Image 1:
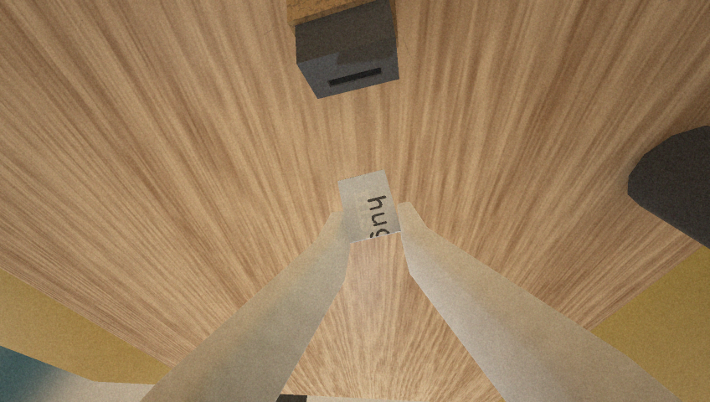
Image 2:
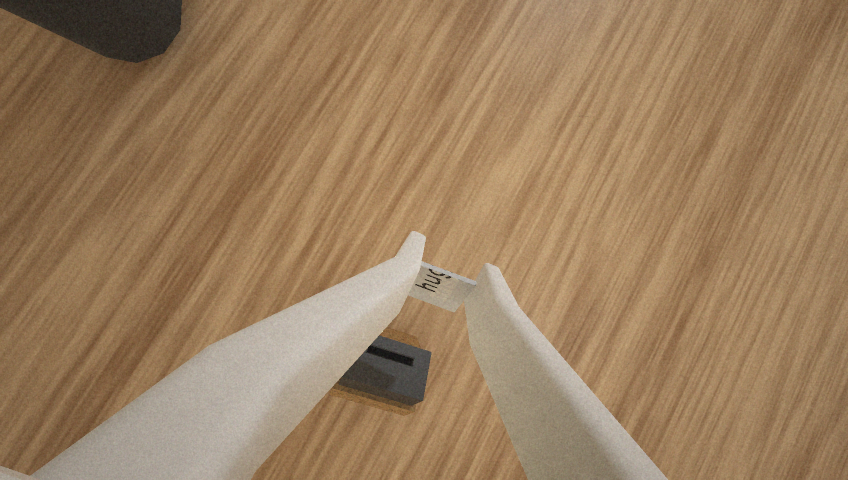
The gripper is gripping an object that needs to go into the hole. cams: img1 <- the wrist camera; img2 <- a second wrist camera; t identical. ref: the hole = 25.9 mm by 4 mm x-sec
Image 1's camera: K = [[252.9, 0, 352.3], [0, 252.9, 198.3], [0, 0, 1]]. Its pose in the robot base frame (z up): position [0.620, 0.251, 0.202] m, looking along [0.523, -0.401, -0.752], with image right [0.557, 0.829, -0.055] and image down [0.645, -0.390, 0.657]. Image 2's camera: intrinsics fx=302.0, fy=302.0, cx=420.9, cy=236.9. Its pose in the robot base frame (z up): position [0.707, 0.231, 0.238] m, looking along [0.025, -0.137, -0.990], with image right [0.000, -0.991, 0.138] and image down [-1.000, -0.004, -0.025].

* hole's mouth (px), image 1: (354, 77)
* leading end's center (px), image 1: (360, 175)
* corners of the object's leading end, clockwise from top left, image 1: (337, 180), (384, 168), (384, 170), (338, 182)
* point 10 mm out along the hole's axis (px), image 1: (356, 95)
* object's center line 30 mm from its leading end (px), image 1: (374, 233)
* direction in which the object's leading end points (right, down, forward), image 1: [-0.19, -0.91, 0.37]
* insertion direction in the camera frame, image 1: [-0.09, -0.96, 0.26]
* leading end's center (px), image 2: (430, 301)
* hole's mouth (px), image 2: (390, 355)
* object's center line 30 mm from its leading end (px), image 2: (445, 274)
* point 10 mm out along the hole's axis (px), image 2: (394, 350)
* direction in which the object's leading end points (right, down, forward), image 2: [-0.16, 0.52, 0.84]
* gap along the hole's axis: 45.1 mm
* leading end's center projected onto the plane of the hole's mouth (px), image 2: (405, 331)
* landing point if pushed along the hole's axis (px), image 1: (352, 98)
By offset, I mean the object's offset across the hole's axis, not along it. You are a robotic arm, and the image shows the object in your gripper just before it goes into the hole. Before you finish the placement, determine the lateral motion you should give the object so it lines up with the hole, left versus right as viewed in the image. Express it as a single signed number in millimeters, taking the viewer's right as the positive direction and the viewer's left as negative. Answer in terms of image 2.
-7.9 mm
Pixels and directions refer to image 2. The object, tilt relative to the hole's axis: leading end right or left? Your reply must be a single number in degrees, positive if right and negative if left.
8
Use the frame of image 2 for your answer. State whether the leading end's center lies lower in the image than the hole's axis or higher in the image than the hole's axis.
higher
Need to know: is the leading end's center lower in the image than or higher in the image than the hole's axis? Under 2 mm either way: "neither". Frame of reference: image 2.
higher
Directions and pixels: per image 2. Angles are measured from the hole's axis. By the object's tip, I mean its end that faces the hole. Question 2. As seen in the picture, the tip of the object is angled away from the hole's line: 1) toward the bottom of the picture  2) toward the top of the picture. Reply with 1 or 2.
2
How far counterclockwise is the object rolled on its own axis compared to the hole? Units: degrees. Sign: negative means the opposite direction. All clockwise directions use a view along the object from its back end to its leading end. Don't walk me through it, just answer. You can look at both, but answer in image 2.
-5
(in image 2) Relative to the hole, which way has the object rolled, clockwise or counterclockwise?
clockwise
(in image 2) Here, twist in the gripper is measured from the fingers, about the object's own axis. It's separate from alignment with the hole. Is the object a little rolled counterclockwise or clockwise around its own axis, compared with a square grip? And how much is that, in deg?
0°
